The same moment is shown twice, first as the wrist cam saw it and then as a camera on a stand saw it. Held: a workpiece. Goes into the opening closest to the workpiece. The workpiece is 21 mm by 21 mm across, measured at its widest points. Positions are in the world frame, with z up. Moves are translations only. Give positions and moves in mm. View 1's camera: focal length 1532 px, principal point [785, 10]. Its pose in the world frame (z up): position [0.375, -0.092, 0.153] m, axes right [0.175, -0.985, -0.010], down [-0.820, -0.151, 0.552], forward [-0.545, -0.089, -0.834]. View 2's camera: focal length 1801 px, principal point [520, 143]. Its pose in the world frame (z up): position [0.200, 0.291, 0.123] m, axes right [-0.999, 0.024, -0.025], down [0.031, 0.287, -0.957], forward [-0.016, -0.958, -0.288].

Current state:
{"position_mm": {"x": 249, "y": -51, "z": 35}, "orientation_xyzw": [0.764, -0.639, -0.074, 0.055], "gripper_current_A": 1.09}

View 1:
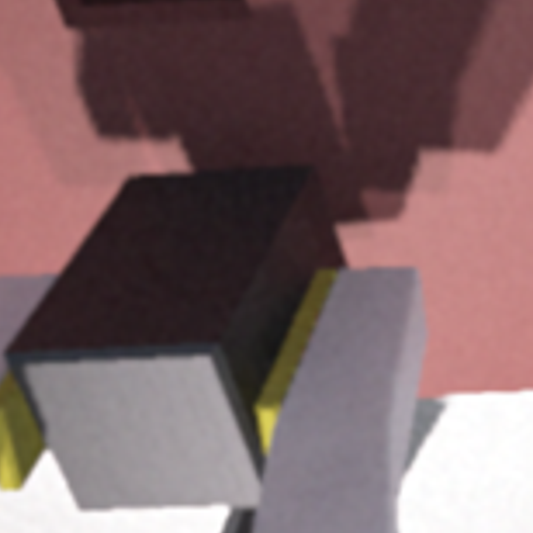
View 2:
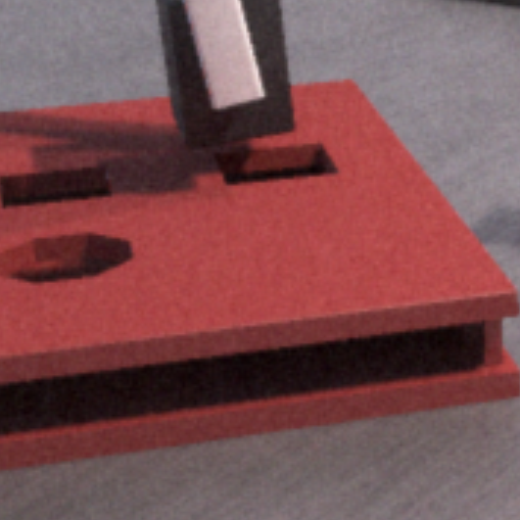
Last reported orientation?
[0.764, -0.639, -0.074, 0.055]
